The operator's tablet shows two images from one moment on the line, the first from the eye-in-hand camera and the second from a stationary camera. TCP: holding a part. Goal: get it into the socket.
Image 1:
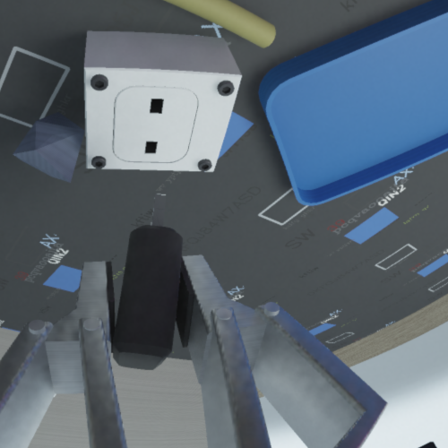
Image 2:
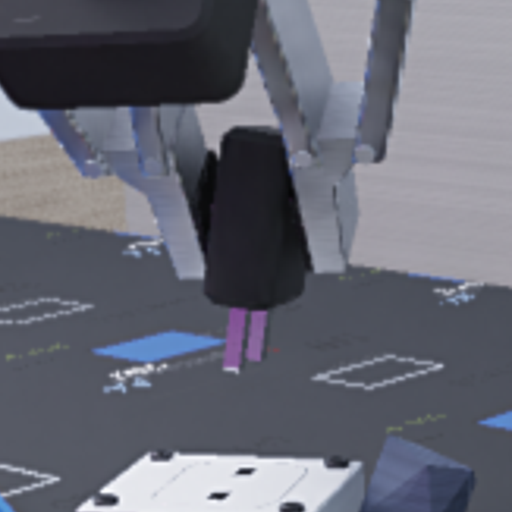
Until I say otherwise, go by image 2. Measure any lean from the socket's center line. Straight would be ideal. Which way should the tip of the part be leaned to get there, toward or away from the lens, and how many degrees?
Away from the lens, 4.6°

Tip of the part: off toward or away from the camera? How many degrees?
Toward, 4.6°

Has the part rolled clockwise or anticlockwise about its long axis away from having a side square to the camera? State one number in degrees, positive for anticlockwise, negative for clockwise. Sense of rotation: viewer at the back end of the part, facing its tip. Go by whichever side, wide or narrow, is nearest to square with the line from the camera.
-13.4

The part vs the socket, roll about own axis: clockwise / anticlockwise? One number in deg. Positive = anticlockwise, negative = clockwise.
2.4

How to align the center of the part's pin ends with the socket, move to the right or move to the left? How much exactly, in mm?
Left, 5 mm

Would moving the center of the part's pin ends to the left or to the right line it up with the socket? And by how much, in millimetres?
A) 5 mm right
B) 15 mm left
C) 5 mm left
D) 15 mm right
C

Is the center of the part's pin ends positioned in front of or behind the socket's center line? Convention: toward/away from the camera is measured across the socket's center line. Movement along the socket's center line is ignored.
Behind

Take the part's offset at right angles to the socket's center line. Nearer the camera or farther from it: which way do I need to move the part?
Nearer the camera.

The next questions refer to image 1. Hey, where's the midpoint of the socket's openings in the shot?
(153, 127)

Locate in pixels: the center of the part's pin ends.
(157, 212)

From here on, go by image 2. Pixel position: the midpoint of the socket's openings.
(231, 483)

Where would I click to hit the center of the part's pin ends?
(244, 364)

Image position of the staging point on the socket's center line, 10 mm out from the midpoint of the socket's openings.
(229, 445)

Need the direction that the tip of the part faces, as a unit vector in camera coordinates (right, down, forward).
[-0.15, 0.96, 0.22]

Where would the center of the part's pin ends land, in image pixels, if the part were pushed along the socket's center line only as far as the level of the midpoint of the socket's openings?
(249, 459)

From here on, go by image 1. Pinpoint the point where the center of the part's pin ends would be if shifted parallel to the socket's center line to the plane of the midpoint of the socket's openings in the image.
(153, 166)

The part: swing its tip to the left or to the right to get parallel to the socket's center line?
Left

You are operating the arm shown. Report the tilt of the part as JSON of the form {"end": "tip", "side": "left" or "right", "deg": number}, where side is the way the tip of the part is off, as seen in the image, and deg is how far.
{"end": "tip", "side": "right", "deg": 9.3}
